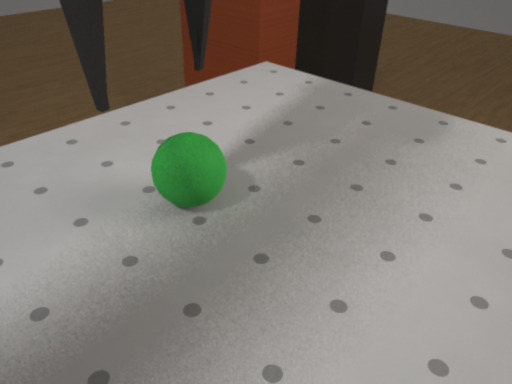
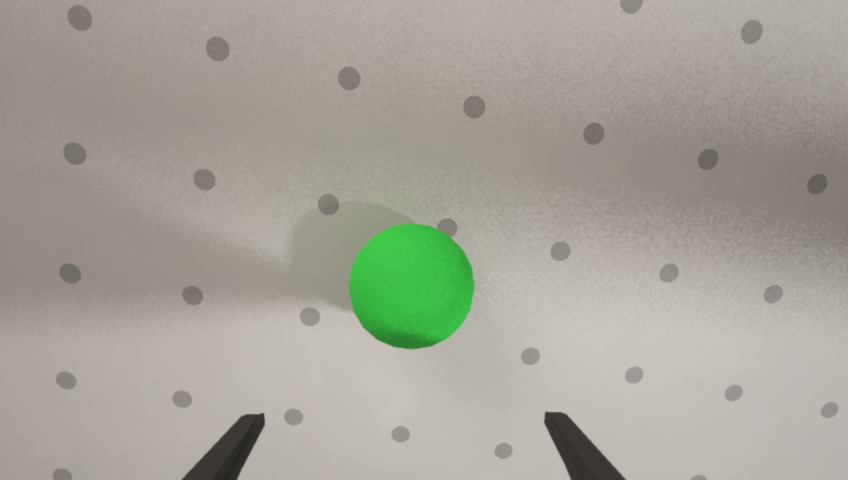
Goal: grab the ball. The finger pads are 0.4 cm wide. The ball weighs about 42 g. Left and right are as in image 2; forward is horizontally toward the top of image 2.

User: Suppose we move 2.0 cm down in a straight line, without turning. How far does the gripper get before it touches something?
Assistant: All the way
